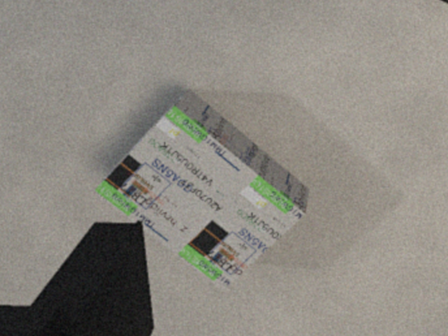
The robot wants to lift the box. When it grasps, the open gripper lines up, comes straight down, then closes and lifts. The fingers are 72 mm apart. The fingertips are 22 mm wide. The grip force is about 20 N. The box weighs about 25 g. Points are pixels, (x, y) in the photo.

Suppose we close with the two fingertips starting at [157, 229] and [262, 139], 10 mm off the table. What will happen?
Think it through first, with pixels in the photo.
Way in: clear.
The fingers overlap it by 12 mm from their tips.
Width at the pads: 58 mm
Once gripped, the pads press on it head-on.
Weight: about 25 g
Center of mass: [206, 190], 1 mm horizontally from the middle of where it's gripped
The pads can hold that.
Answer: It's held firmly, and lifts cleanly.
